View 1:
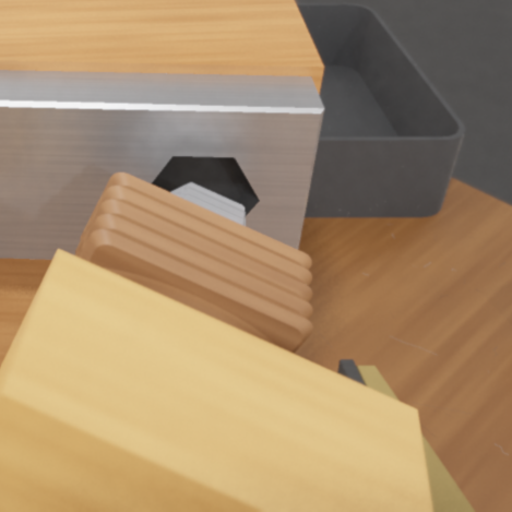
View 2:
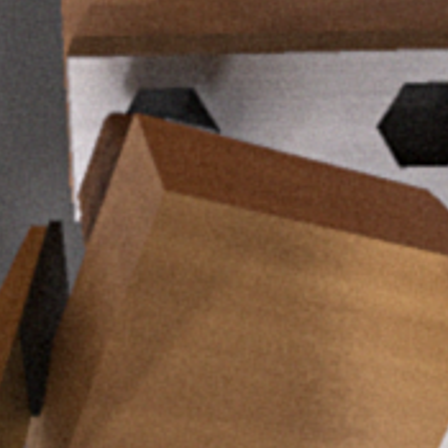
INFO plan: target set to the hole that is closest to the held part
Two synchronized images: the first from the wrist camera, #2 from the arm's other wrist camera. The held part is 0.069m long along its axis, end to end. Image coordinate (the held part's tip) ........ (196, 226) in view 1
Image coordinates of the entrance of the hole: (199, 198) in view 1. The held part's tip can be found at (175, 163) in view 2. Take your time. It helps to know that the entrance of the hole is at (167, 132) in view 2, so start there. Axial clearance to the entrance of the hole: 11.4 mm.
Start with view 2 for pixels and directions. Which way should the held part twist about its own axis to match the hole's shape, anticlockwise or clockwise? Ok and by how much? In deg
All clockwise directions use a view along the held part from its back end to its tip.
21° anticlockwise
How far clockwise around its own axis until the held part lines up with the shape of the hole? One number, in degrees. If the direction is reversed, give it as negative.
-21
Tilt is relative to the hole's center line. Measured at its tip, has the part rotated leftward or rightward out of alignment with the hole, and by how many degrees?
Leftward, 10°
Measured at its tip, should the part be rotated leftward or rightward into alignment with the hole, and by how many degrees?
Rightward, 10°
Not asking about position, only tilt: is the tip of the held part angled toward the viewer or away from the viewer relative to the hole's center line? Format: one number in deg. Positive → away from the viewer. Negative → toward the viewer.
0
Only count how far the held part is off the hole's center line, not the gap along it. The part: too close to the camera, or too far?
Too far
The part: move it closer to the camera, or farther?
Closer
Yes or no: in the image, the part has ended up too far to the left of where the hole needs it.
No
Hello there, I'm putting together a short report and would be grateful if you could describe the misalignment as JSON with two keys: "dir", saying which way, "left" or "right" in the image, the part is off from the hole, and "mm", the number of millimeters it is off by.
{"dir": "right", "mm": 2}
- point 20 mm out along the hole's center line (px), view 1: (207, 264)
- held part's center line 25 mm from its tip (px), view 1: (179, 319)
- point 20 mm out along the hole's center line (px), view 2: (168, 174)
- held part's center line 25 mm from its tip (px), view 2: (202, 223)
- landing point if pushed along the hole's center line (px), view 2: (174, 140)
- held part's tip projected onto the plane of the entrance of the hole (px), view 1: (192, 191)
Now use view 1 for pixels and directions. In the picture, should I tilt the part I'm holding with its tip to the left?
Yes
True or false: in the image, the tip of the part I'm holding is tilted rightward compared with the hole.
True
